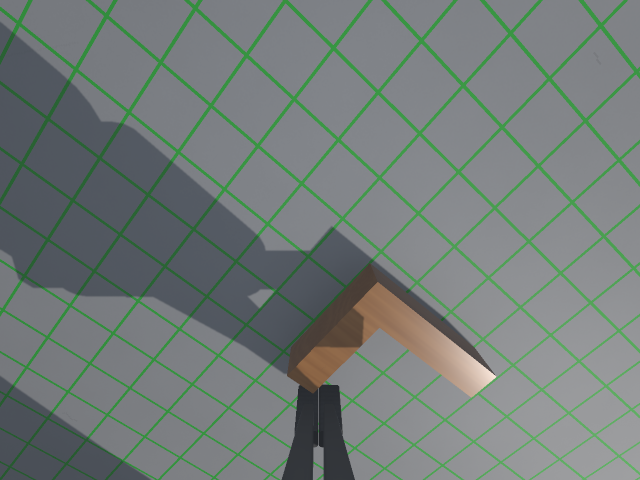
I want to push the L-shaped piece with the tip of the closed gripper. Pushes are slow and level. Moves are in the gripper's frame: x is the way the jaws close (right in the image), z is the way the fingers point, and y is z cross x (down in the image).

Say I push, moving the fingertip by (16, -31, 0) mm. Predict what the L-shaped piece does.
It slides, and turns clockwise by about 15° (seen from above).
